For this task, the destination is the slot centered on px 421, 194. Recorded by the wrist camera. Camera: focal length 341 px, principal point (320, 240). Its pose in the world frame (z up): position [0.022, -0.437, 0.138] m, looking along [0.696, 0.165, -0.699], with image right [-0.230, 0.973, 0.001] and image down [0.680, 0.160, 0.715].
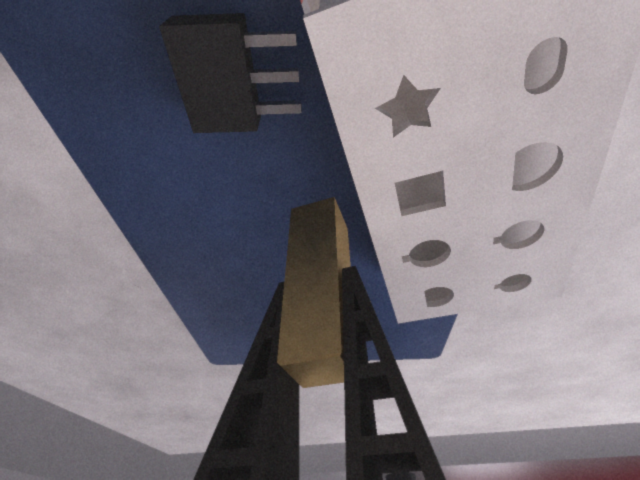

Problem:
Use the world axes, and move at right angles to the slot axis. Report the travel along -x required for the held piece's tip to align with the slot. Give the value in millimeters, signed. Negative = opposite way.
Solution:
+12.6
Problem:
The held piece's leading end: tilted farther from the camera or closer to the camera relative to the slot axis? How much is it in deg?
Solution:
0 deg
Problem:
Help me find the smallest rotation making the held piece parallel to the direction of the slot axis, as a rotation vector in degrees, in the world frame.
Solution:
[0, 0, 0]
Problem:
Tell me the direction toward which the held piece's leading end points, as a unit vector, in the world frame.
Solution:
[0.00, 0.00, -1.00]
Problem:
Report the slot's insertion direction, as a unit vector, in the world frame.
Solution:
[0.00, 0.00, -1.00]
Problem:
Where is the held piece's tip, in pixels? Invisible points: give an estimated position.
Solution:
(320, 217)
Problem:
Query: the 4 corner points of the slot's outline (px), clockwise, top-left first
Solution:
(394, 182), (443, 170), (446, 206), (401, 216)
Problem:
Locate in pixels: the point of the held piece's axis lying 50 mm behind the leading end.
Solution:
(320, 349)
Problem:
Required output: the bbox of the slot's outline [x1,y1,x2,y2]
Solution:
[394, 170, 446, 216]
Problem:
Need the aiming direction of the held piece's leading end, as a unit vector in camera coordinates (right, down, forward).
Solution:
[0.00, -0.72, 0.70]
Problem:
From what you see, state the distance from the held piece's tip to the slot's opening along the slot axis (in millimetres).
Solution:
7.7 mm
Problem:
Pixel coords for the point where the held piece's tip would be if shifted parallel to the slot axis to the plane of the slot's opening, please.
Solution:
(320, 204)
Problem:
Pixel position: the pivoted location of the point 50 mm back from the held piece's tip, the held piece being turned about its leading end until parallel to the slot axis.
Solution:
(320, 349)
